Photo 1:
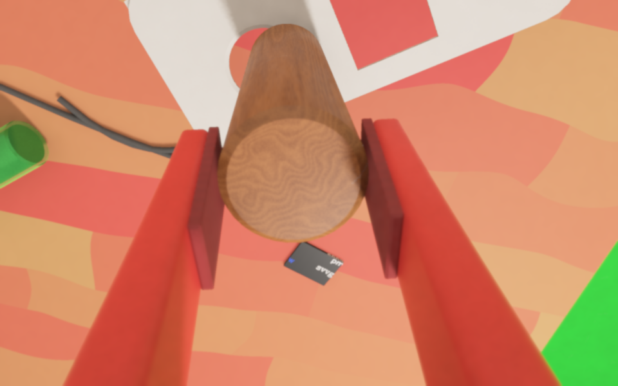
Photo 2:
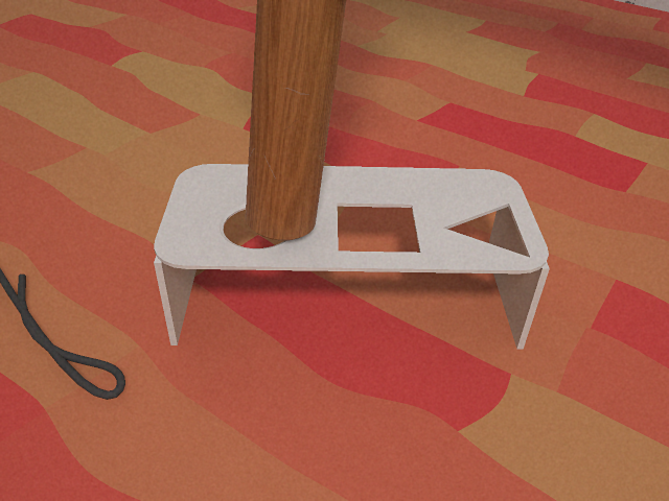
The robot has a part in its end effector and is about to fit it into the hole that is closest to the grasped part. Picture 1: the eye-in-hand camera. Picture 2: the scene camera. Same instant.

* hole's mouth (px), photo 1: (265, 66)
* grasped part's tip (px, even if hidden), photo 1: (286, 61)
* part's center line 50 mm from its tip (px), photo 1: (288, 93)
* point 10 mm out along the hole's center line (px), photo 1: (262, 73)
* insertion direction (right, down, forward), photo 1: [0.04, -0.50, 0.86]
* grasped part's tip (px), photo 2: (280, 222)
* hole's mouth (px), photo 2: (258, 224)
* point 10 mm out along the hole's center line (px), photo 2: (257, 206)
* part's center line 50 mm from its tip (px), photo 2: (290, 117)
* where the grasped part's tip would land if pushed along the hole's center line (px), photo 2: (280, 226)
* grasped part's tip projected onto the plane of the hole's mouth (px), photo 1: (287, 59)

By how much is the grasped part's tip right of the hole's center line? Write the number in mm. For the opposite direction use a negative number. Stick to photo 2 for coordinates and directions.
9.5

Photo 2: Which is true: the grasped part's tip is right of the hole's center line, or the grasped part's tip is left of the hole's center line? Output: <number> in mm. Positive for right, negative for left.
9.5

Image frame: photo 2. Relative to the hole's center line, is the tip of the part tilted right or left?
left

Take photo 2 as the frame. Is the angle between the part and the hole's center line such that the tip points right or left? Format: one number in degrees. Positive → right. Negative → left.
-6

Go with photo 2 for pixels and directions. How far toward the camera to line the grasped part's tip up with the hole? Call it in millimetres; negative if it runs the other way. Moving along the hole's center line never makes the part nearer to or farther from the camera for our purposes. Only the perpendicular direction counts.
-2.3

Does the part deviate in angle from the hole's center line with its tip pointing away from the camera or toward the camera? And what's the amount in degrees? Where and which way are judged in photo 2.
toward, 2 degrees

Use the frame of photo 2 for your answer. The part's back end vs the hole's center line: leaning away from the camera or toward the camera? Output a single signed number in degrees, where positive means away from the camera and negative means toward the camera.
2

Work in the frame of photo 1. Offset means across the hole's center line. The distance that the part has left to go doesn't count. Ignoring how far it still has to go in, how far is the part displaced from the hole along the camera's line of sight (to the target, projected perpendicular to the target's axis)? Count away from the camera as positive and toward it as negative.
-5.5 mm
